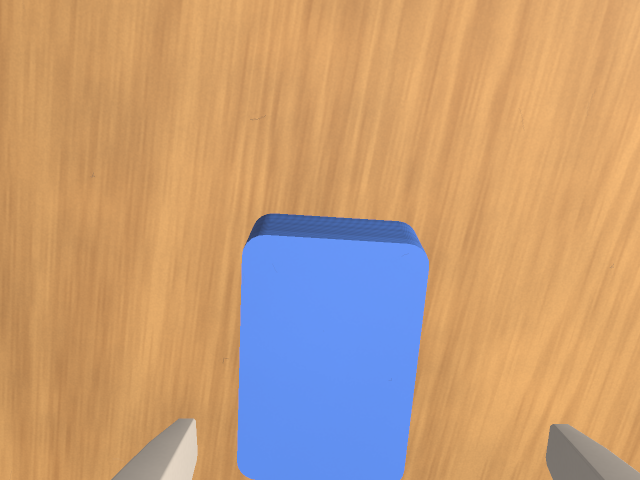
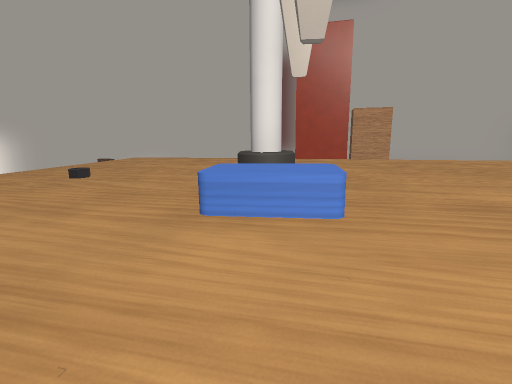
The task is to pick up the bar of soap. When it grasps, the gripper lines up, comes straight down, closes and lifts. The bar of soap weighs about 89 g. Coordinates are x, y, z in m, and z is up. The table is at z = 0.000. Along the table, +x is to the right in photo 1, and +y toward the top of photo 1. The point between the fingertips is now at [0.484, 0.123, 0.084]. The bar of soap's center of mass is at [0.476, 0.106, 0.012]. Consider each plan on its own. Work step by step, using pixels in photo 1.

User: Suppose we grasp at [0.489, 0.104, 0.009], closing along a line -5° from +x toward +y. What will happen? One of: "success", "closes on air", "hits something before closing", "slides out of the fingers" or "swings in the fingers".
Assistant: Open fingertips: [261, 343] and [474, 359]
Their height above the table: 0.009 m
Way in: a finger hits the bar of soap at [251, 354].
Answer: hits something before closing

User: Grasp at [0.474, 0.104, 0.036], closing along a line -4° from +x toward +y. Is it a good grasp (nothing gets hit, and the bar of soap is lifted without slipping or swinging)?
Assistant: Open fingertips: [198, 386] and [442, 404]
Their height above the table: 0.036 m
Way in: clear.
Between the pads: nothing. They close 0.011 m short of it.
Answer: No.

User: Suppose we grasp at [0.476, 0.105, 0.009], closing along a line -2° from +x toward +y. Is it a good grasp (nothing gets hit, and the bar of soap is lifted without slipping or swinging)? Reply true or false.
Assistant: Open fingertips: [222, 344] and [436, 351]
Their height above the table: 0.009 m
Way in: clear.
The fingers overlap it by 0.015 m from their tips.
Width at the pads: 0.054 m
Once gripped, the pads press on it head-on.
Weight: about 89 g
Center of mass: [327, 350], 0.001 m horizontally from the middle of where it's gripped
The pads can hold that.
Answer: true

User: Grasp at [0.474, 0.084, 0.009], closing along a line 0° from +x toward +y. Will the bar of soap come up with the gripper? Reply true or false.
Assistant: Open fingertips: [219, 403] and [426, 405]
Their height above the table: 0.009 m
Way in: clear.
The fingers overlap it by 0.016 m from their tips.
Width at the pads: 0.054 m
Once gripped, the pads press on it head-on.
Weight: about 89 g
Center of mass: [327, 350], 0.022 m horizontally from the middle of where it's gripped
The pads can hold that.
Answer: true

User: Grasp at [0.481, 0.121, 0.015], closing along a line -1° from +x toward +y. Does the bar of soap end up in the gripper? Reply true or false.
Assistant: Open fingertips: [233, 308] and [458, 311]
Their height above the table: 0.015 m
Way in: clear.
The fingers overlap it by 0.010 m from their tips.
Width at the pads: 0.055 m
Once gripped, the pads press on it about 5° from head-on.
Weight: about 89 g
Center of mass: [327, 350], 0.016 m horizontally from the middle of where it's gripped
The pads can hold that.
Answer: true

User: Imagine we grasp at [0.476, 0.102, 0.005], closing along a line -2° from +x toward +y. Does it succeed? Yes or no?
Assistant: Open fingertips: [225, 349] and [434, 355]
Their height above the table: 0.005 m
Way in: clear.
The fingers overlap it by 0.019 m from their tips.
Width at the pads: 0.054 m
Once gripped, the pads press on it head-on.
Weight: about 89 g
Center of mass: [327, 350], 0.004 m horizontally from the middle of where it's gripped
The pads can hold that.
Answer: Yes

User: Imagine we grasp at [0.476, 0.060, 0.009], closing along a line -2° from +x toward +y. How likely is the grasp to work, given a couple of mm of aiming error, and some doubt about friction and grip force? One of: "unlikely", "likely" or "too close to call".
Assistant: Open fingertips: [227, 459] and [427, 465]
Their height above the table: 0.009 m
Way in: clear.
The fingers overlap it by 0.016 m from their tips.
They only catch its edge, so the first finger pushes it aside.
Answer: unlikely
